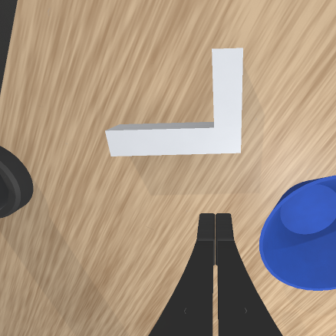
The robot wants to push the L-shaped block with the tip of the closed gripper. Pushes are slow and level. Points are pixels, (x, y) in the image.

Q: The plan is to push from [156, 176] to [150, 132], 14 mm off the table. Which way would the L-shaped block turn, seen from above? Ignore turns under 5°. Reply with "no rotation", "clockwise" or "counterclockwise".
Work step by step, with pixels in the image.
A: In the image, it goes mostly up.
The center of mass is at [192, 122].
The push's line passes left of the center of mass.
Pushing up, left of the center of mass, turns it clockwise.
Answer: clockwise
